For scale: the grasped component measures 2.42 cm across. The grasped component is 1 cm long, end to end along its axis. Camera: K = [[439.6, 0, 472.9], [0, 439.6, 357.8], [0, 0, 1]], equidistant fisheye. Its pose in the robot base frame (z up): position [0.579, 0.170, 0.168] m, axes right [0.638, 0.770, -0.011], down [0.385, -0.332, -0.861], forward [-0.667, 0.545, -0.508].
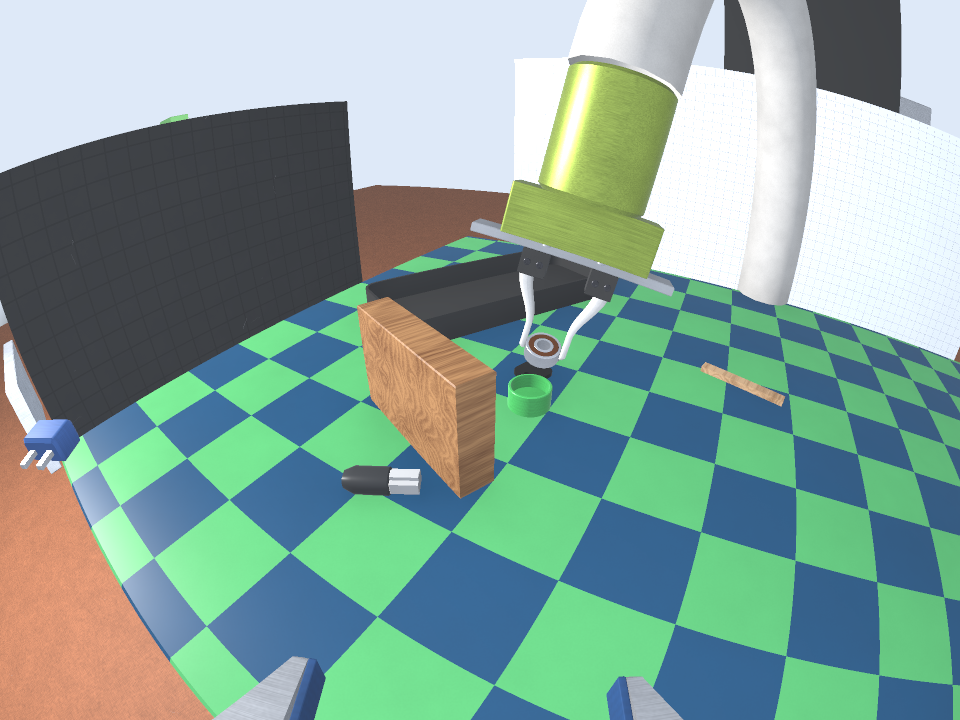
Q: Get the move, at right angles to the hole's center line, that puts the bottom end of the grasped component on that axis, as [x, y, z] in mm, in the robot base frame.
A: [16.1, -26.9, 0.0]
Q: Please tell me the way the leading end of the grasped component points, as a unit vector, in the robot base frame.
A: [-0.28, 0.13, -0.95]
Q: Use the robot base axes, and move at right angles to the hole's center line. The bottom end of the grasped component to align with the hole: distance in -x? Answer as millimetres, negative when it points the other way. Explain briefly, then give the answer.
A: Move right ≈ -5.6 mm, along [0.75, 0.66, 0.00]
Move away from the camera ≈ -30.9 mm, along [-0.66, 0.75, 0.00]
x: -5.6 × 0.75 + -30.9 × -0.66 = 16.2 mm
Answer: -16.2
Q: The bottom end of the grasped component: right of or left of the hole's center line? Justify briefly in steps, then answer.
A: Leading end at [541, 354], hole at [530, 385]
Gap along the axis ≈ 4.9 mm
Pushed straight in, it lands at [540, 361]
Its miss has a component of 8.5 px right
Scale that way ≈ 1.52 px/mm
Offset = 8.5 / 1.52 = 5.6 mm
Answer: Right
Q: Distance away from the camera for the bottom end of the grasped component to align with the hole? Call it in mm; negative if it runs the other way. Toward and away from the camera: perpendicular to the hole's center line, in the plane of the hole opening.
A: -30.9
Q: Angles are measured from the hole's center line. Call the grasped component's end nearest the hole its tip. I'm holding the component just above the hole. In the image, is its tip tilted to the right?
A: No
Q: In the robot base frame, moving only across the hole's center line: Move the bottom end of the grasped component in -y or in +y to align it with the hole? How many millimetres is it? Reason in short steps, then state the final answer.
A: Move right ≈ -5.6 mm, along [0.75, 0.66, 0.00]
Move away from the camera ≈ -30.9 mm, along [-0.66, 0.75, 0.00]
y: -5.6 × 0.66 + -30.9 × 0.75 = -26.9 mm
Answer: -y, 26.9 mm
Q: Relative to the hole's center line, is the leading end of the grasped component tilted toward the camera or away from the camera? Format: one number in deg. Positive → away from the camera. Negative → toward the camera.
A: 17
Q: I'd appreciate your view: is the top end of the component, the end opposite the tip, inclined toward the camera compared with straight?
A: Yes
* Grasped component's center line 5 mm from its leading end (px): [542, 349]
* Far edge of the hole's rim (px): [531, 374]
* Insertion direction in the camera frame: [0.01, 0.86, 0.51]
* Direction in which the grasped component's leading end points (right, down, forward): [-0.06, 0.67, 0.74]
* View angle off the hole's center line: 56°
